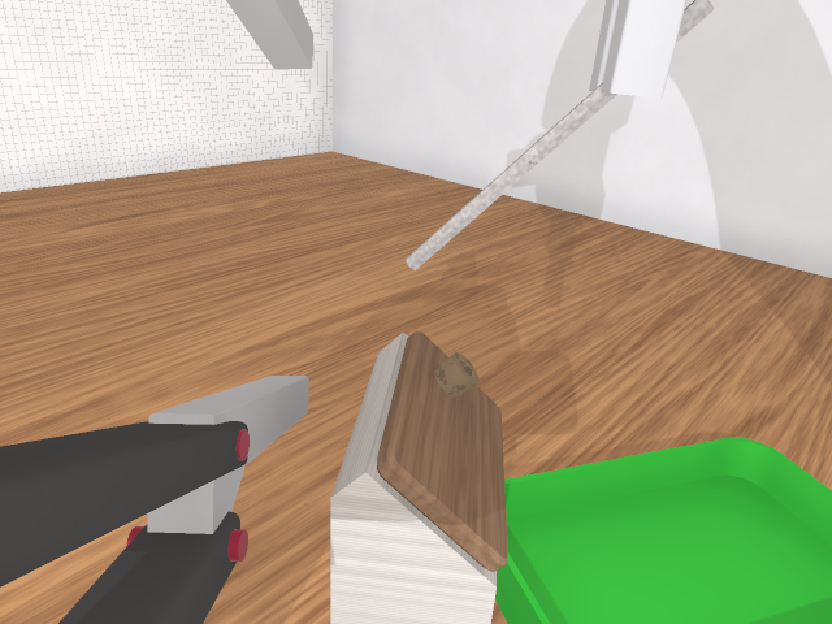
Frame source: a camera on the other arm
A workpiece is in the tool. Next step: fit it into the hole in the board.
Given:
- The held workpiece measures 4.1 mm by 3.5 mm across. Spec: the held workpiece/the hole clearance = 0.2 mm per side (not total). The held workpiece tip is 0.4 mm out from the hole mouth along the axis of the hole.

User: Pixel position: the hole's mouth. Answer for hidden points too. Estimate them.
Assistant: (466, 367)

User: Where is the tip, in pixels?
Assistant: (410, 264)

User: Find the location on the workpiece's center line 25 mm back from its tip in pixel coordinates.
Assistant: (484, 199)

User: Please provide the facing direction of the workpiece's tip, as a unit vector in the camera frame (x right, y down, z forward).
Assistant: [-0.68, 0.56, 0.46]

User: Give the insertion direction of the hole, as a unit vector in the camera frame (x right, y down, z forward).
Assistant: [-0.72, 0.60, 0.36]

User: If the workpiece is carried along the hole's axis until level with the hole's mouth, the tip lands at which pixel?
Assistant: (409, 265)

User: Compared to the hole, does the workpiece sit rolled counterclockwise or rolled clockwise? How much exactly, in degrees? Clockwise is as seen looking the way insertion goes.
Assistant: Hard to tell from this view: somewhere between 24° clockwise and 13° counterclockwise. I'd look again from closer, or from another side.

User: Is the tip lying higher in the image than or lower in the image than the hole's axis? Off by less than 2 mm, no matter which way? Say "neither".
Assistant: higher

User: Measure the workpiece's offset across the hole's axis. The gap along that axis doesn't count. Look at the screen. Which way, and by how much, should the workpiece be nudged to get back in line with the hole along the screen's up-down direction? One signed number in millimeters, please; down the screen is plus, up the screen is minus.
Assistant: +27.3 mm

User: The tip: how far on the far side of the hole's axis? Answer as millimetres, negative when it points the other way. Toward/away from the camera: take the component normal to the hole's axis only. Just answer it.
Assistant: 15.0

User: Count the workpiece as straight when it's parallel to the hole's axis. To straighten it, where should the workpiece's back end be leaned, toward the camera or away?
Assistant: It should be leaned away from the camera.
